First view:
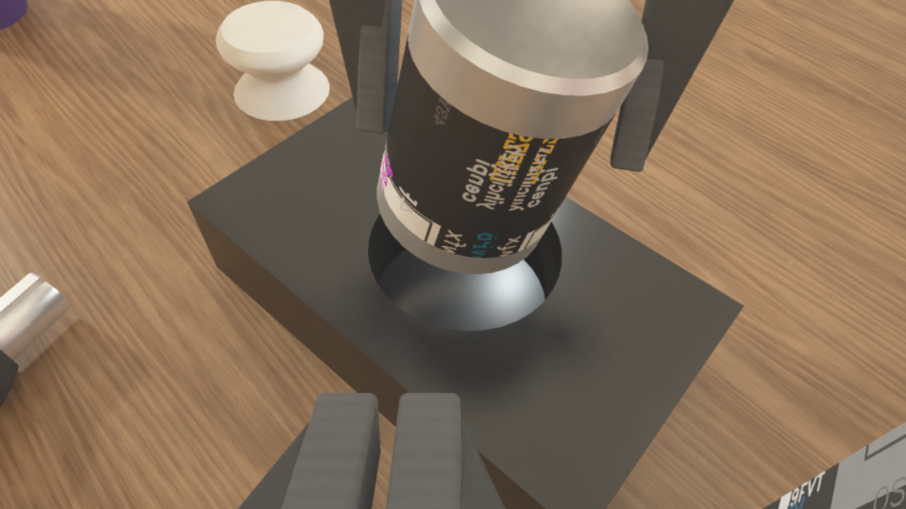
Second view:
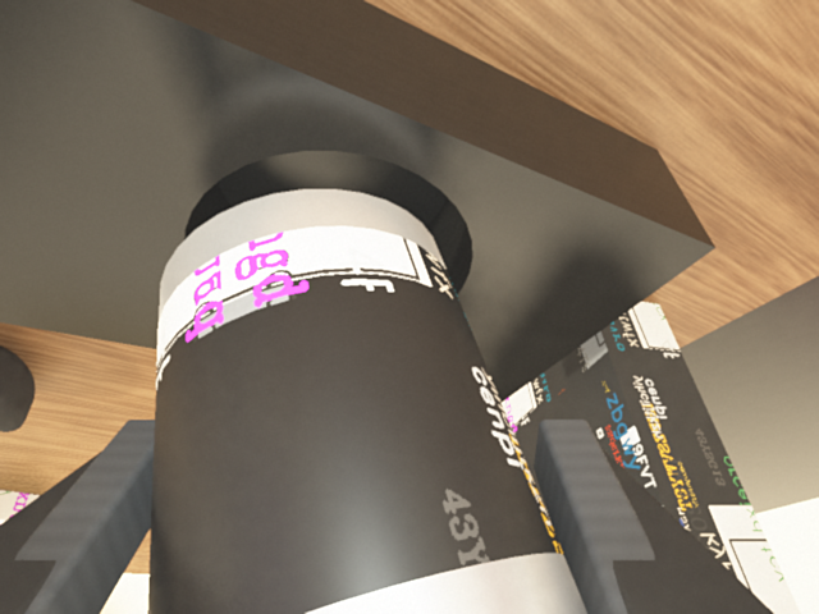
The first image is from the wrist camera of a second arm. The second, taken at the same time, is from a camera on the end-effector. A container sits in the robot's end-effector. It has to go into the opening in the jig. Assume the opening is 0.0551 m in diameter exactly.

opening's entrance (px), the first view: (465, 246)
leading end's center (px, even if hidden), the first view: (460, 205)
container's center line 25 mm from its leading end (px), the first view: (484, 143)
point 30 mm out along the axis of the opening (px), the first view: (472, 171)
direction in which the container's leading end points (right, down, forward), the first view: [-0.23, 0.55, 0.81]
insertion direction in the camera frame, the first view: [-0.04, 0.60, 0.80]
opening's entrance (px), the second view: (334, 268)
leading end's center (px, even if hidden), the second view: (309, 288)
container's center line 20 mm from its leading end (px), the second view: (328, 387)
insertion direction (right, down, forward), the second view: [-0.07, -0.80, 0.60]
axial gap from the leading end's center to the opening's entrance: 10 mm
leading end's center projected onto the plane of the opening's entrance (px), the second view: (312, 248)
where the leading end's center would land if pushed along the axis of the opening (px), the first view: (458, 228)
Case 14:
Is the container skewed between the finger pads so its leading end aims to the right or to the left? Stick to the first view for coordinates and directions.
left
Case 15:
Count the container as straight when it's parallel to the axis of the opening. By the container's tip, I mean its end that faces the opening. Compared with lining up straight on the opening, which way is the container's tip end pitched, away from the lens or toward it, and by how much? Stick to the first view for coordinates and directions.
Away from the lens, 2.0°
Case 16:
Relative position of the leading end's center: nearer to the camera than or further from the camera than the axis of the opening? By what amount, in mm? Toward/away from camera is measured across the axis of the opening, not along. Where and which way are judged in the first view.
6 mm further
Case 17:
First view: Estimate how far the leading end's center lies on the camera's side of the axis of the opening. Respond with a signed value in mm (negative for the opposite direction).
-6
